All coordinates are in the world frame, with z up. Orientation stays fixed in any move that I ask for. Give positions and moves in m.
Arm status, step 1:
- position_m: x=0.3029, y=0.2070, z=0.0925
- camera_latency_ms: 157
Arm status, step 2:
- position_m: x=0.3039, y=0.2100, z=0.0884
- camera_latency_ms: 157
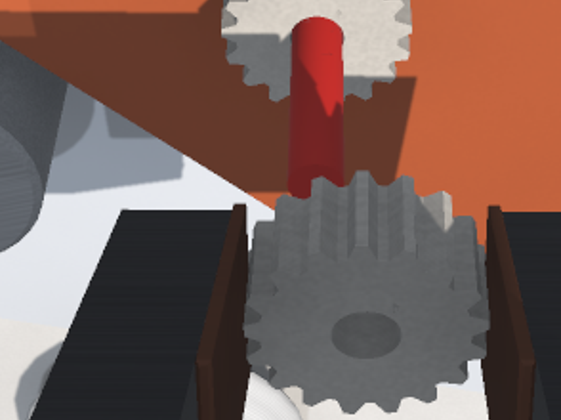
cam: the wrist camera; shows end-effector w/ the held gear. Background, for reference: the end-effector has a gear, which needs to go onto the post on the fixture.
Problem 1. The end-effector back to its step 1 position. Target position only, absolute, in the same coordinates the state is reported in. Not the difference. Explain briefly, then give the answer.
Now at x=0.3039, y=0.2100, z=0.0884
Move by x=-0.0010, y=-0.0030, z=0.0041
x: 0.3039 - 0.0010 = 0.3029
y: 0.2100 - 0.0030 = 0.2070
z: 0.0884 + 0.0041 = 0.0925
Answer: x=0.3029, y=0.2070, z=0.0925
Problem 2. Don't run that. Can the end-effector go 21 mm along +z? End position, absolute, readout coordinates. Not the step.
x=0.3039, y=0.2100, z=0.1094
